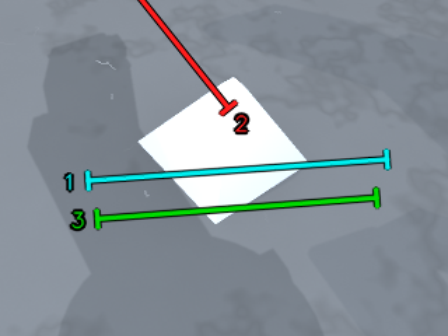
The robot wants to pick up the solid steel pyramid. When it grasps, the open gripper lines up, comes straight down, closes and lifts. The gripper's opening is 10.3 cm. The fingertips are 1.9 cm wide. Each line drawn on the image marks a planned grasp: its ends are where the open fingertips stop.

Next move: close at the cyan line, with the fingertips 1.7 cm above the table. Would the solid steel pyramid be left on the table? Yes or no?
Yes
